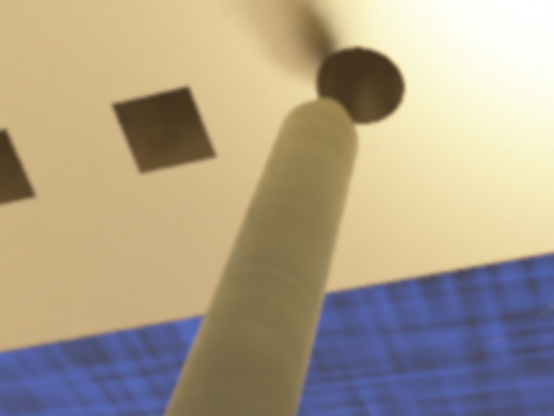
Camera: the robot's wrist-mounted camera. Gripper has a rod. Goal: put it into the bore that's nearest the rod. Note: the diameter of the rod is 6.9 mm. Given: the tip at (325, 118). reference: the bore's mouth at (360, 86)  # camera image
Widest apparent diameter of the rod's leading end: 45 px
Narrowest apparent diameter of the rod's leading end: 40 px
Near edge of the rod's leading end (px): (326, 98)
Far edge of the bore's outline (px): (358, 124)
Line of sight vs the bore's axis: 31°
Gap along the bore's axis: 5.5 mm
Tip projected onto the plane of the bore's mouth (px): (327, 85)
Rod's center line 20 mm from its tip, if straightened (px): (315, 274)

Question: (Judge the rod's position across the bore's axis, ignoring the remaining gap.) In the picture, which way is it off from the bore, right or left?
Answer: left

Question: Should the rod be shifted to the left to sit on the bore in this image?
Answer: No

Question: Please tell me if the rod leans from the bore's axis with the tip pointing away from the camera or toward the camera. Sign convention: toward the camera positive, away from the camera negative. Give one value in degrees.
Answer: -8

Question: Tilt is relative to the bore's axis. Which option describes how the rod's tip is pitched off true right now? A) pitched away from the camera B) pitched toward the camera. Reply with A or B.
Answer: A

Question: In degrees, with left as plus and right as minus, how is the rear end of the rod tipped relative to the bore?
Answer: +6°

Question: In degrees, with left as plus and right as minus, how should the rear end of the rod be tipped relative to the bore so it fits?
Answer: -6°
